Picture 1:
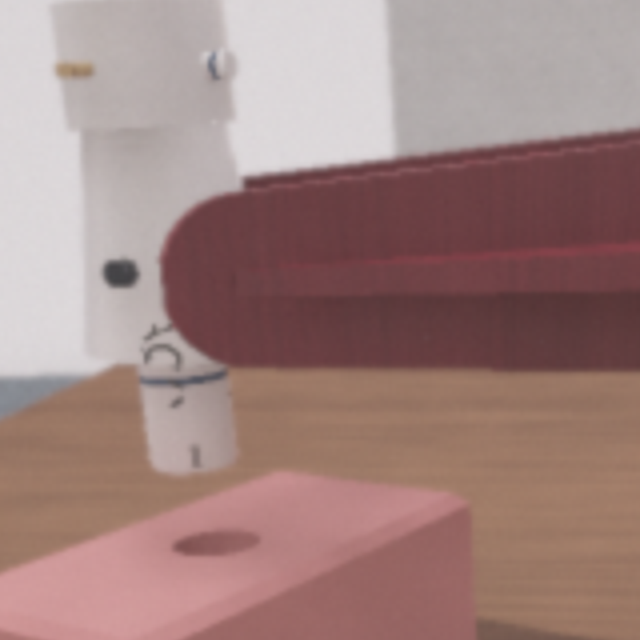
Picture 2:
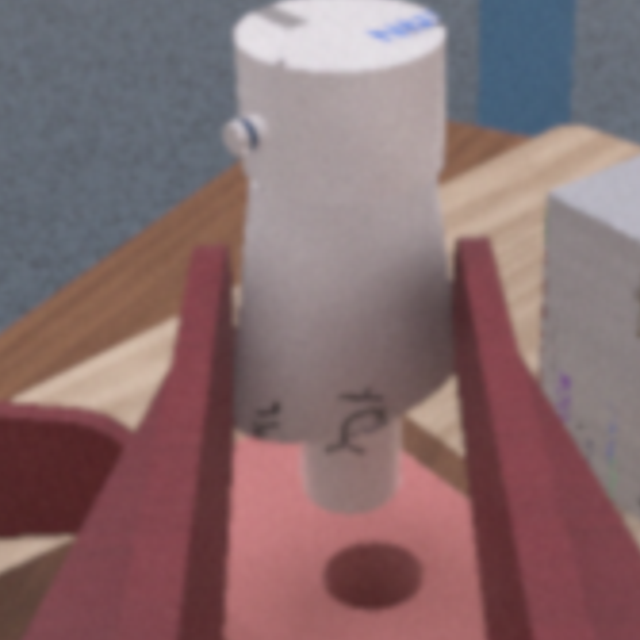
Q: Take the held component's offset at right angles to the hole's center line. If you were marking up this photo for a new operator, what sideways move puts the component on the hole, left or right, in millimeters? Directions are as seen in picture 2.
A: Right, 2 mm

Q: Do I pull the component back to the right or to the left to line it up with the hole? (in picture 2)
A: right

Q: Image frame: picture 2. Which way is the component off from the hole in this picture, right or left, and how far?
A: Left, 2 mm

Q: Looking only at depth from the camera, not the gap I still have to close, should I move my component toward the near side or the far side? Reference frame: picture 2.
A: Toward the near side.
